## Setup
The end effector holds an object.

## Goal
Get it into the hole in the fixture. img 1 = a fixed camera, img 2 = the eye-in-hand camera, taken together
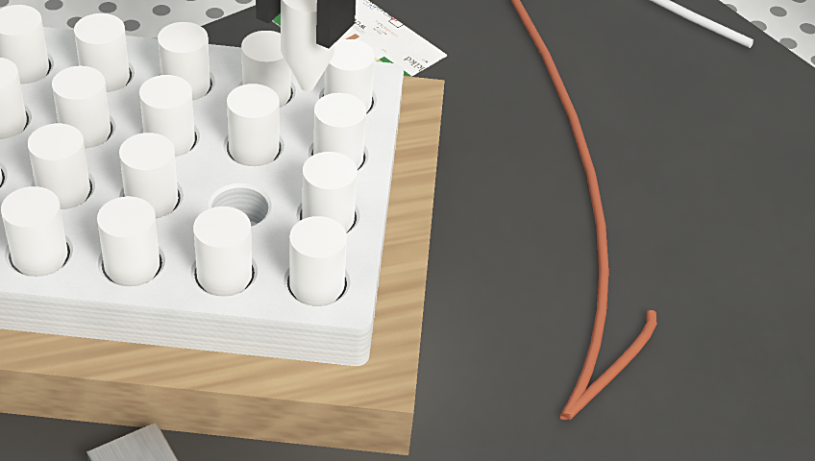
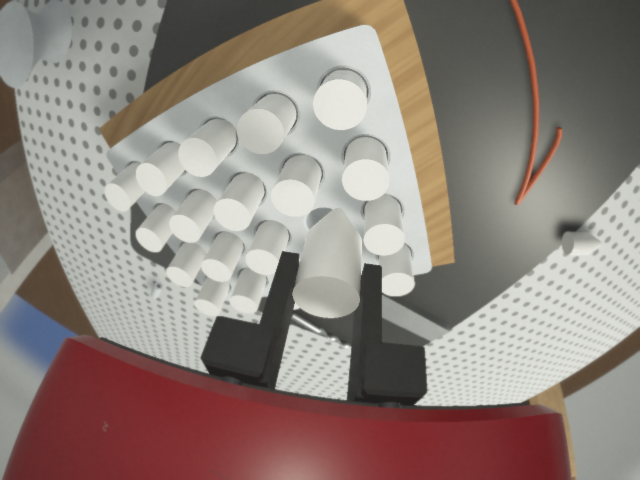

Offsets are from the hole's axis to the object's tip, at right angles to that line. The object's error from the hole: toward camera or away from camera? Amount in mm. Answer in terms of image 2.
Toward camera, 40.7 mm.

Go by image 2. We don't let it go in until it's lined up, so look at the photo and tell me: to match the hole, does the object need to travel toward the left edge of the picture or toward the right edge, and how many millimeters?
Toward the left edge, 5.9 mm

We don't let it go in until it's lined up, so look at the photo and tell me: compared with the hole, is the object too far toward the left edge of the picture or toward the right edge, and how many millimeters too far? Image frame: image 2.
Toward the right edge, 5.9 mm

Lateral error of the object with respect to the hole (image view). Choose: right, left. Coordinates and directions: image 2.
Right
